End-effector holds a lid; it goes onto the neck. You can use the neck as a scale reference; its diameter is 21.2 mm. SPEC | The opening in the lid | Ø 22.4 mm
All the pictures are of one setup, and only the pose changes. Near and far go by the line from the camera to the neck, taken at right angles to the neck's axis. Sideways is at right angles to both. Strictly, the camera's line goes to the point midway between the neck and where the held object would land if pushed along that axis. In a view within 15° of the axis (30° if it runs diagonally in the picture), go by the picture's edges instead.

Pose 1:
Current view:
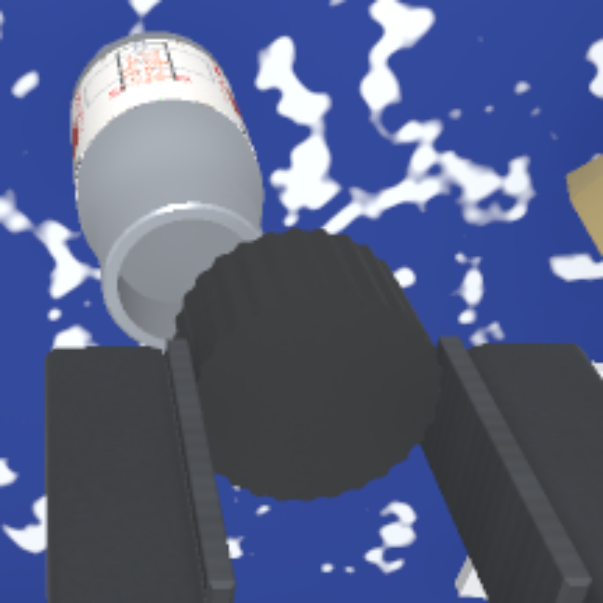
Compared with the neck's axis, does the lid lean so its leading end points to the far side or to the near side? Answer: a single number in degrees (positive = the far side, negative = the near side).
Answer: 0
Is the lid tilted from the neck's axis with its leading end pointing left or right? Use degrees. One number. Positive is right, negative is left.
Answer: -1
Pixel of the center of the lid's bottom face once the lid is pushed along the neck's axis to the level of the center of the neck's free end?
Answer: x=276, y=297
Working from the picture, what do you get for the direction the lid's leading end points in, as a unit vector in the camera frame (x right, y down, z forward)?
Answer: [-0.02, -0.57, 0.82]

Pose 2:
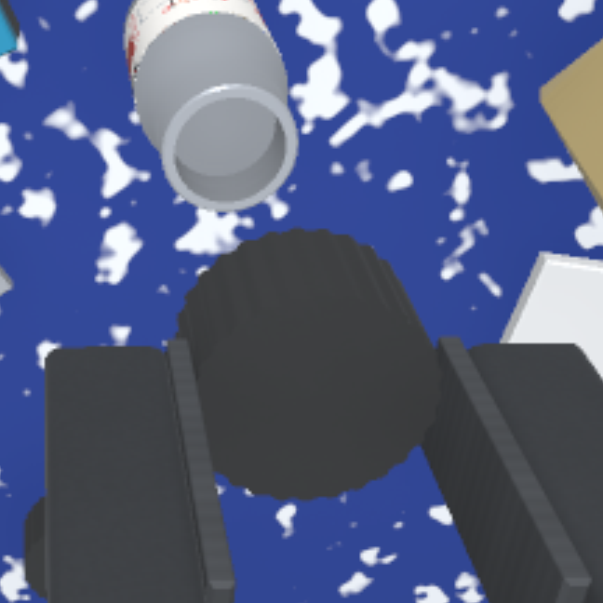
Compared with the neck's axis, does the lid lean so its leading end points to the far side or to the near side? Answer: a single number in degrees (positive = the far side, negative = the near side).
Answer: 0
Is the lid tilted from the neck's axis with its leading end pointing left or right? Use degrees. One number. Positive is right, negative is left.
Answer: 0
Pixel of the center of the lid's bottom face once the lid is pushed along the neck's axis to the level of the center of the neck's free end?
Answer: x=230, y=151
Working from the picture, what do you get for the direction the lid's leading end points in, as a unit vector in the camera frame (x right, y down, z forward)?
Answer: [0.00, -0.58, 0.82]

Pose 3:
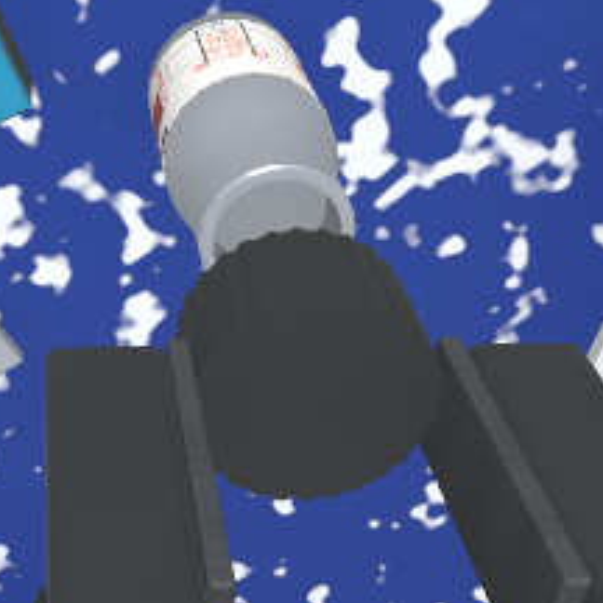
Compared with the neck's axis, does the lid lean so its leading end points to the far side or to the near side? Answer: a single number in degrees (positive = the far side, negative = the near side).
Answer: 0
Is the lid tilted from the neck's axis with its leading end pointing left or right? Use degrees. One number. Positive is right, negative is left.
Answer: 0
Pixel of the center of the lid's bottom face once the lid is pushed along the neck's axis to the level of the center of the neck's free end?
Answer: x=258, y=237
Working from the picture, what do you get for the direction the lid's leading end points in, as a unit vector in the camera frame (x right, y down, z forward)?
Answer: [0.00, -0.58, 0.82]

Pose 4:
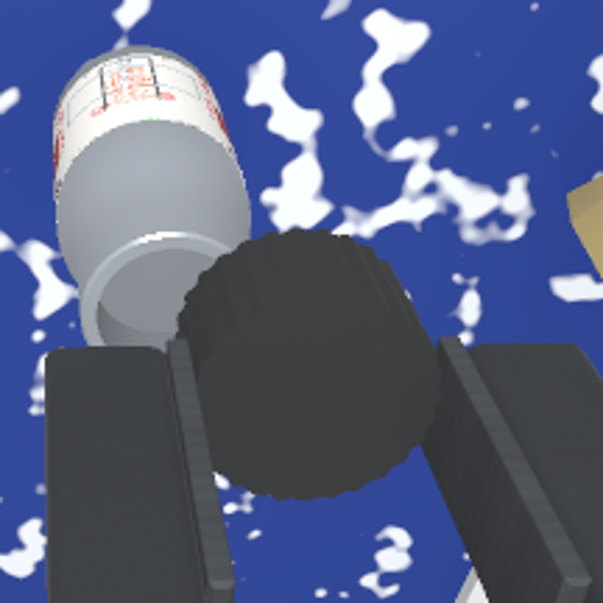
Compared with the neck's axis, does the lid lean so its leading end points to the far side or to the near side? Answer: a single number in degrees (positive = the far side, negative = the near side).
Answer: 0
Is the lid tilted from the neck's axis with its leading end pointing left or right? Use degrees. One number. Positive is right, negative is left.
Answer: 0
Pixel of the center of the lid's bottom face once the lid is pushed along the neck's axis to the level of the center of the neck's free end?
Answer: x=289, y=331
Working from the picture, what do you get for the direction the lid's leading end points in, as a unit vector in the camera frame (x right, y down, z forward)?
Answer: [0.00, -0.57, 0.82]

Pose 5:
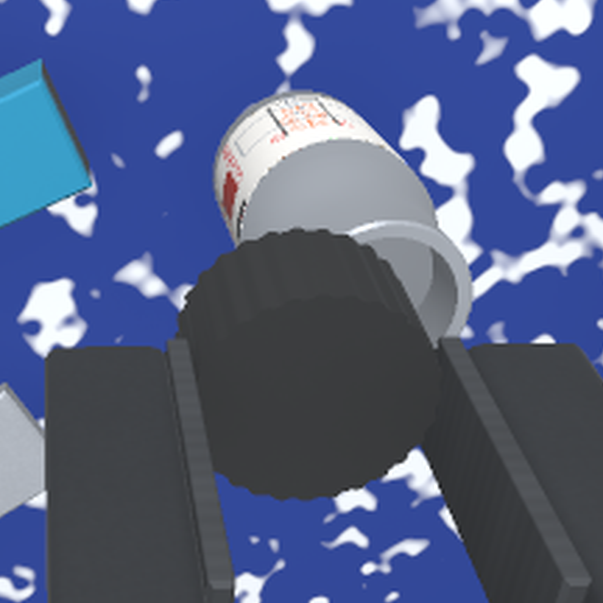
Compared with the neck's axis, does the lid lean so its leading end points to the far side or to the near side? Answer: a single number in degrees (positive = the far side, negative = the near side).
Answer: -7
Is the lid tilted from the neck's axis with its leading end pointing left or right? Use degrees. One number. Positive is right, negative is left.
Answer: +4
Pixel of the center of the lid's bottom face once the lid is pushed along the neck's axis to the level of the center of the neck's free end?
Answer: x=286, y=324
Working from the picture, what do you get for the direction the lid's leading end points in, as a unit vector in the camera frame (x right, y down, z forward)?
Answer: [0.00, -0.58, 0.82]

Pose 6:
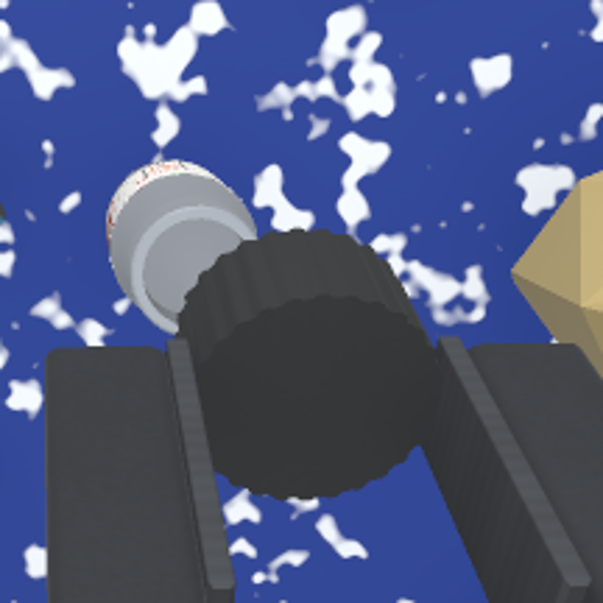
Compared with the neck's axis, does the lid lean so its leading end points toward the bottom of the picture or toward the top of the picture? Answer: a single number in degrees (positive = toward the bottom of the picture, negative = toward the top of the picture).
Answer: -19
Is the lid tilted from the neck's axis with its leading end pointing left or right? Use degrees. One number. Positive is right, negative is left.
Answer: -2
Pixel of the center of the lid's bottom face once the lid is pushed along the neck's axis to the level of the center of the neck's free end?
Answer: x=237, y=264
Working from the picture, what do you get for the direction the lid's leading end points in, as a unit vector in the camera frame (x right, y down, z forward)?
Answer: [0.00, -0.58, 0.82]

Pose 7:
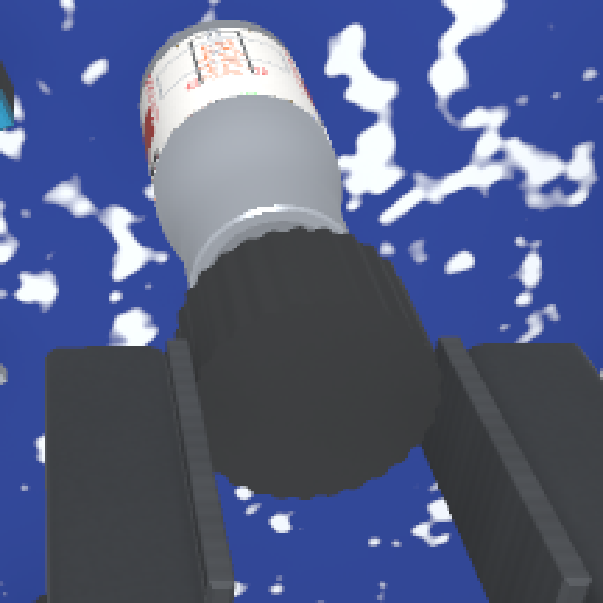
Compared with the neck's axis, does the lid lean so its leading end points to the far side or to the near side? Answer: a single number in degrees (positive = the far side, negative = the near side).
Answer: 0
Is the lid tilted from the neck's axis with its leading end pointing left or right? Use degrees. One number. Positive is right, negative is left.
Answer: 0
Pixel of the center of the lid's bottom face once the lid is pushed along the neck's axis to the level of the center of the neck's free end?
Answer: x=276, y=283
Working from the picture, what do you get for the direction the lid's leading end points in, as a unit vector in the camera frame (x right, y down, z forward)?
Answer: [-0.01, -0.61, 0.79]

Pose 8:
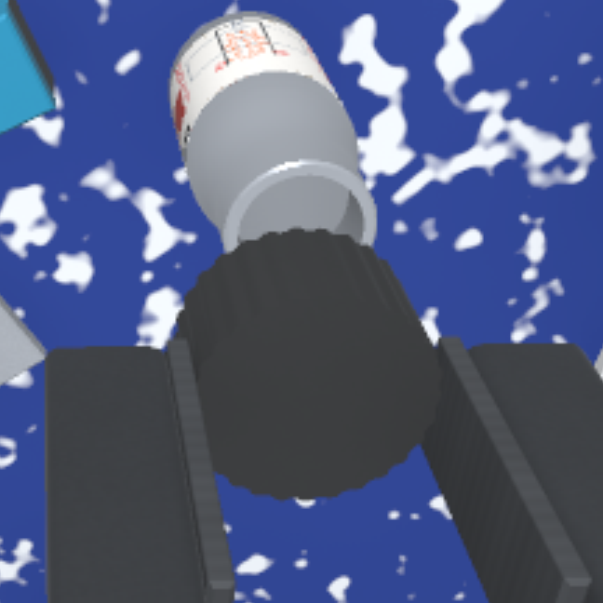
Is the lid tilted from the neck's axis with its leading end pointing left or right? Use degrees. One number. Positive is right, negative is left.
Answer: 0
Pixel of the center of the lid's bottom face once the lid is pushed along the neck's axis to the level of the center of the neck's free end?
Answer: x=254, y=226
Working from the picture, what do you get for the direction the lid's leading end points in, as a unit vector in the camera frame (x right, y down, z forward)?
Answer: [-0.01, -0.58, 0.82]
